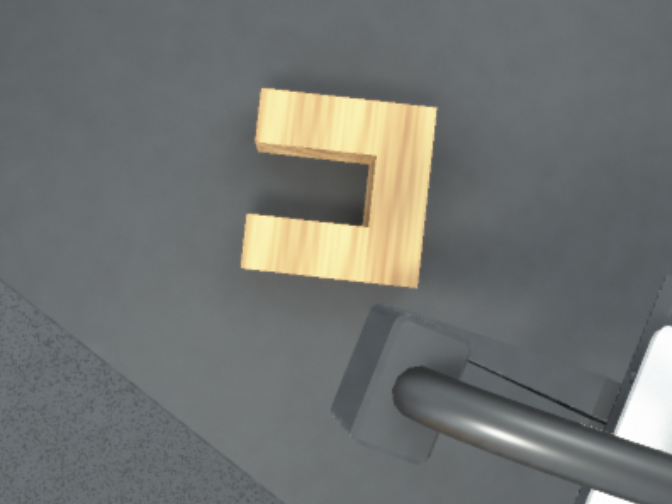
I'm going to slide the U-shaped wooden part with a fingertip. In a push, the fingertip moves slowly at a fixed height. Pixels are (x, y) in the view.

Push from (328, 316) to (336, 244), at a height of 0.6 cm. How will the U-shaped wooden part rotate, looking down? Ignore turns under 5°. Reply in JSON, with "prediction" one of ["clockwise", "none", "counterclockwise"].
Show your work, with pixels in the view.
In the view, it goes mostly up.
The center of mass is at (346, 191).
The push's line passes through the center of mass.
Pushing up, through the center of mass, slides it with almost no turn.
Answer: {"prediction": "none"}
